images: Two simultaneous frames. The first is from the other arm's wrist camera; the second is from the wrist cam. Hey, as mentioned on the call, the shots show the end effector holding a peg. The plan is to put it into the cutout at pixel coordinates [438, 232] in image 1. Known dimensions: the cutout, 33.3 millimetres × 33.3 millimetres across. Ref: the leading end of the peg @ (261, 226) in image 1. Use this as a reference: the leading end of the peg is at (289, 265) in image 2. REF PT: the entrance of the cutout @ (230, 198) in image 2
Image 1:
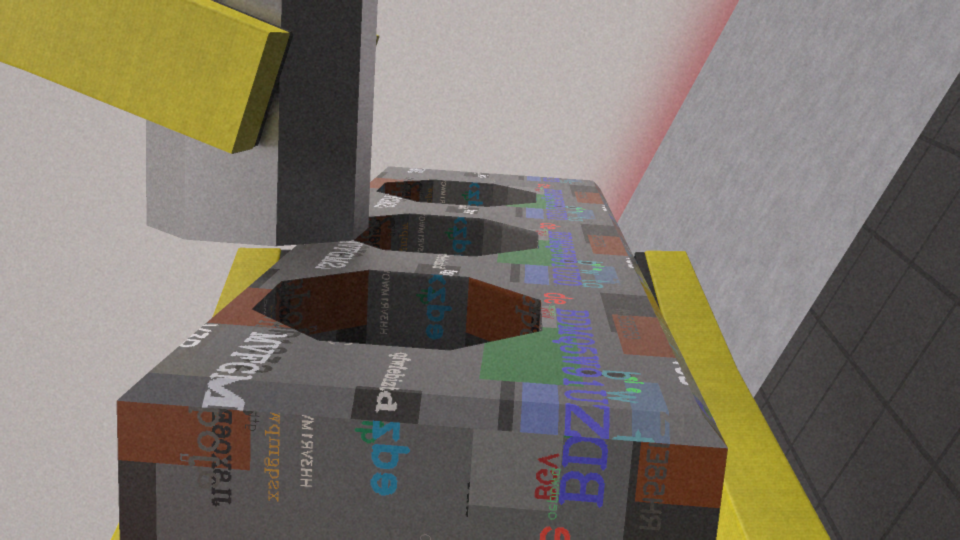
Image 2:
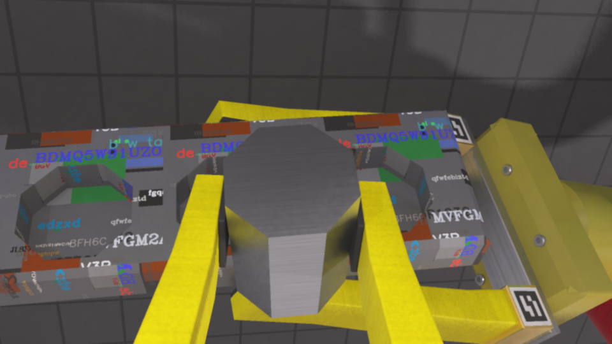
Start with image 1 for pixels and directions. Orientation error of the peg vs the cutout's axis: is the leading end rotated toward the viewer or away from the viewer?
Toward
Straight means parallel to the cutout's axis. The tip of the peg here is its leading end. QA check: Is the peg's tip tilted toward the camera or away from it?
The tip is tilted 2° toward the camera.
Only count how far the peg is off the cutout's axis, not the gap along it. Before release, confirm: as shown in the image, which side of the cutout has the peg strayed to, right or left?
Left
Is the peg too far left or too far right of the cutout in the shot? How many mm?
Left, 27.9 mm
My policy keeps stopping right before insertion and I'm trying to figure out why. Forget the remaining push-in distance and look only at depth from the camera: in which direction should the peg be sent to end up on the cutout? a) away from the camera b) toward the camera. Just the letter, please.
a
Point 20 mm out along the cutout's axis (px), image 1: (445, 111)
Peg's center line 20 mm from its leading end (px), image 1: (264, 92)
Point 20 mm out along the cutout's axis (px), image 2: (228, 160)
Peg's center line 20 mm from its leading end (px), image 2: (290, 230)
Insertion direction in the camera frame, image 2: [-0.06, 0.58, 0.81]
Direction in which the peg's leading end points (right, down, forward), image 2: [-0.03, 0.58, 0.82]
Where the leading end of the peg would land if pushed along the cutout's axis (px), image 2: (289, 269)
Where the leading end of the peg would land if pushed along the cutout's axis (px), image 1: (261, 239)
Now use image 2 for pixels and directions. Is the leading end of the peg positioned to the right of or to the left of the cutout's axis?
Right
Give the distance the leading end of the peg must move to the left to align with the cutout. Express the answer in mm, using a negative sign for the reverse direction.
+17.4
